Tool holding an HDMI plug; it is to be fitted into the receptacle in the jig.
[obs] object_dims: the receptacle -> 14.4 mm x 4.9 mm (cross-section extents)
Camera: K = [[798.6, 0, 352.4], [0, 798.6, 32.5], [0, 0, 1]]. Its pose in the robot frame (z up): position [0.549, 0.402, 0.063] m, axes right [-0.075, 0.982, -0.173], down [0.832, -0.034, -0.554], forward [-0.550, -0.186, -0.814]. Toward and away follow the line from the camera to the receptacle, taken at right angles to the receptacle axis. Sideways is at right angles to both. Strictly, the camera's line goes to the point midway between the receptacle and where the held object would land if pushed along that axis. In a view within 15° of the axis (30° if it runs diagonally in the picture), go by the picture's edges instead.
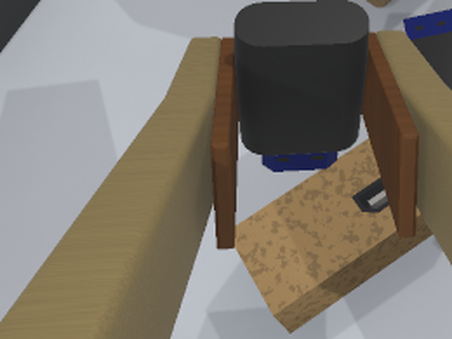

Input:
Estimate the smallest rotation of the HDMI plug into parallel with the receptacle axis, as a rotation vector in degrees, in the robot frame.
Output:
[13, 9, 0]
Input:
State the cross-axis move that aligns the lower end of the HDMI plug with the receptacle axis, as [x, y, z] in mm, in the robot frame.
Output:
[-11.5, 10.7, 0.0]
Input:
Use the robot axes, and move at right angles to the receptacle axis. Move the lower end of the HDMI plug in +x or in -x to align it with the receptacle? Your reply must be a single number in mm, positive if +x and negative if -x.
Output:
-12
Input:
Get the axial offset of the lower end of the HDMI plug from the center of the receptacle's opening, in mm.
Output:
40 mm
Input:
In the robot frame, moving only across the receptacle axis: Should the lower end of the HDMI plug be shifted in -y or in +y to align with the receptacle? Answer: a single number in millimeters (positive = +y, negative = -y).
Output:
11
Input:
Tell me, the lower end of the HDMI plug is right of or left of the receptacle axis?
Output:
Left
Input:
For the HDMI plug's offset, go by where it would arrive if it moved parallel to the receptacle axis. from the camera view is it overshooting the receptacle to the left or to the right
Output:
to the left
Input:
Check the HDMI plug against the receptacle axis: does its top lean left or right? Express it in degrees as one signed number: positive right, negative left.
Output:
15
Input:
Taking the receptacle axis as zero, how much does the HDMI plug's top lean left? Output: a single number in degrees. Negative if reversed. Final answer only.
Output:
-15
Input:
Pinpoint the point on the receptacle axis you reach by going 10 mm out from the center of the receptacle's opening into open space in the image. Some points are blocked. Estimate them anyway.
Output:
(382, 170)
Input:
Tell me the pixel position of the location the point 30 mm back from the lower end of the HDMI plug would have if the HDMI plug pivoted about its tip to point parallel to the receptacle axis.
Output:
(255, 79)
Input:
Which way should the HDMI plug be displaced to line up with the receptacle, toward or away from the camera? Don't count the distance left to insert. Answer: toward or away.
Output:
away
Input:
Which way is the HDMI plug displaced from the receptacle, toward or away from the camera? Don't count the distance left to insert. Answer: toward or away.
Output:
toward
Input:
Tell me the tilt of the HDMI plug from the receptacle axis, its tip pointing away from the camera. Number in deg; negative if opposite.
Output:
-2
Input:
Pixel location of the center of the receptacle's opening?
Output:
(388, 188)
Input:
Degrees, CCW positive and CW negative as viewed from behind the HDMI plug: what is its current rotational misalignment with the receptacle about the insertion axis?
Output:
-26°
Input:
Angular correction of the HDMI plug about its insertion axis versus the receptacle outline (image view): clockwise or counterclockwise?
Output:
counterclockwise
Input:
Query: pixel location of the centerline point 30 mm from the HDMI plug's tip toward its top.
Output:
(301, 57)
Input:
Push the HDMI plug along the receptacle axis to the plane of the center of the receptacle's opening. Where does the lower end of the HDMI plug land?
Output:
(339, 236)
